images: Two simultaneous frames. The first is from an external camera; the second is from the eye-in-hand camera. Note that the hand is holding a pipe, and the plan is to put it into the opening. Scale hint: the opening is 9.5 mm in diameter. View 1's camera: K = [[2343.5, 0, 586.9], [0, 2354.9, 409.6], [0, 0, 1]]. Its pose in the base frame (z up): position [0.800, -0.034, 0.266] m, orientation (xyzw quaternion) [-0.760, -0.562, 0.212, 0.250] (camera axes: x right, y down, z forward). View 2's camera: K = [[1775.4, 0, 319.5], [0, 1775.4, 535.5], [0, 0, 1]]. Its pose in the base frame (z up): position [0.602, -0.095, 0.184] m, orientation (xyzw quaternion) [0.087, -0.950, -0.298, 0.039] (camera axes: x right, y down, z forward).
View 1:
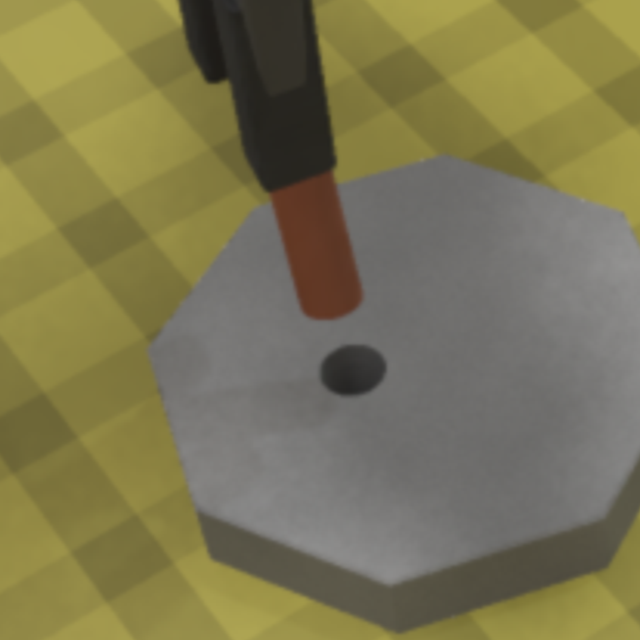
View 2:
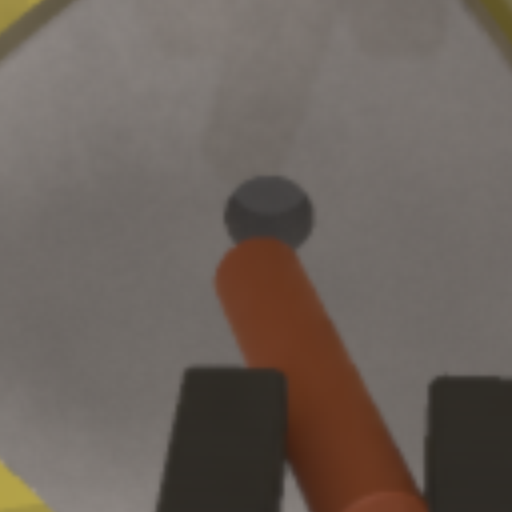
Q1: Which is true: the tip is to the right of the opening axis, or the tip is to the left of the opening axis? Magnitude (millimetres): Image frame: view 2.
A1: 1.0 mm left

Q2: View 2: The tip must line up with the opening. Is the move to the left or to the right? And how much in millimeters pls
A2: 1.0 mm right

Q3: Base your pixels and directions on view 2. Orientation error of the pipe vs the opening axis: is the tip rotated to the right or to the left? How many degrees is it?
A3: 12 degrees left

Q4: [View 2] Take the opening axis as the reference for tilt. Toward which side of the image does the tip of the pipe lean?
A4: Left

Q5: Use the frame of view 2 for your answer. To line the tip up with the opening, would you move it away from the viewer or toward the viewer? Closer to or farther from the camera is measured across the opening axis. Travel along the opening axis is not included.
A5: Away

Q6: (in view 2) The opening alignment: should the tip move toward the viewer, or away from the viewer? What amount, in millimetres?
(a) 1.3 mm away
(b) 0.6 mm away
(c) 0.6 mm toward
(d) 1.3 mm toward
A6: a

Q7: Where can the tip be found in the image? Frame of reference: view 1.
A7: (331, 299)

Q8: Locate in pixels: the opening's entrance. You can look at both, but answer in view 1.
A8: (352, 370)

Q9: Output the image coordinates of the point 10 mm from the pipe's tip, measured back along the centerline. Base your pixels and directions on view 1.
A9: (316, 240)

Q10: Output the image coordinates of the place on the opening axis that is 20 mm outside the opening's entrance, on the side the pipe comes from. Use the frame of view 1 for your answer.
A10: (335, 275)

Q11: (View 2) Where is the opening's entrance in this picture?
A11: (269, 217)

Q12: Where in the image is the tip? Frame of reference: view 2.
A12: (258, 278)

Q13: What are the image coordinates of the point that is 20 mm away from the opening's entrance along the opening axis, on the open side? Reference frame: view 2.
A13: (269, 306)

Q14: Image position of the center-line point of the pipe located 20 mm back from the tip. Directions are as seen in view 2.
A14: (306, 380)

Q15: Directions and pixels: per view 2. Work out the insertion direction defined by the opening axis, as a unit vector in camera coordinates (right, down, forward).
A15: [-0.02, -0.57, 0.82]

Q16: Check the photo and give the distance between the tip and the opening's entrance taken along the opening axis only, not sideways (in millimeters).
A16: 16.8

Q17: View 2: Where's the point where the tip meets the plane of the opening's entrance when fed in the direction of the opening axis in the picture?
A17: (259, 205)

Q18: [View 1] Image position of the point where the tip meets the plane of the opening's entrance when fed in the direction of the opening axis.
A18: (347, 378)

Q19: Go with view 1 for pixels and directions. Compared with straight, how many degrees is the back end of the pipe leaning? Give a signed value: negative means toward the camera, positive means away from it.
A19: +12°

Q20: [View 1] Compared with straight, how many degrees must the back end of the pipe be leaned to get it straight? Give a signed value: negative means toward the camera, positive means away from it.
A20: -12°
